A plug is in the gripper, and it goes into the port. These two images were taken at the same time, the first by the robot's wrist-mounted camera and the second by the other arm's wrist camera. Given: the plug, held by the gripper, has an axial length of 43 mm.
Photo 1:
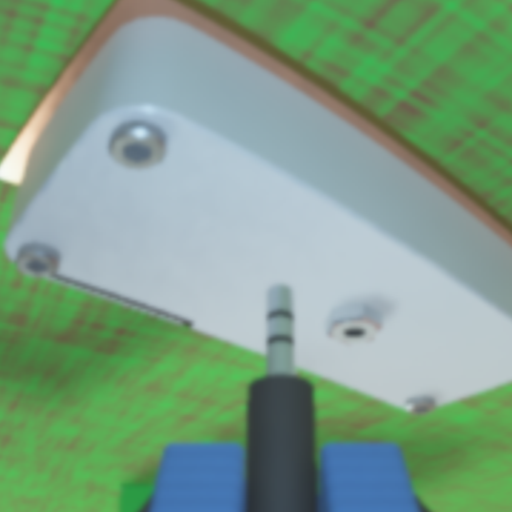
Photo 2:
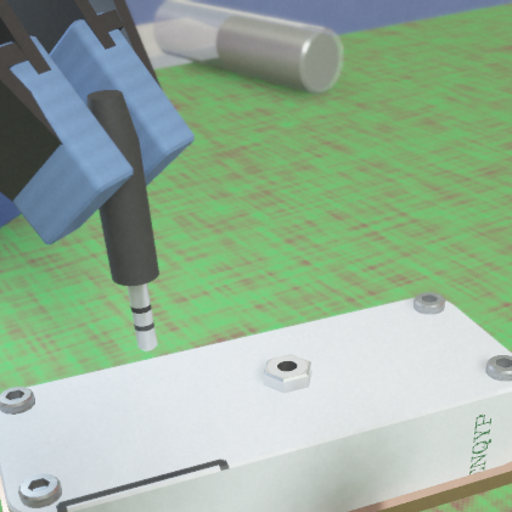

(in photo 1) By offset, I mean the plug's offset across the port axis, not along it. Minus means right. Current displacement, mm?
10.3 mm
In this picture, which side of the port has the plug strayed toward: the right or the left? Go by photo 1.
It has strayed toward the left.
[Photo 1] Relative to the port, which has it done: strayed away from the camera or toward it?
toward
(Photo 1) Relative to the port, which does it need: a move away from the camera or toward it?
away
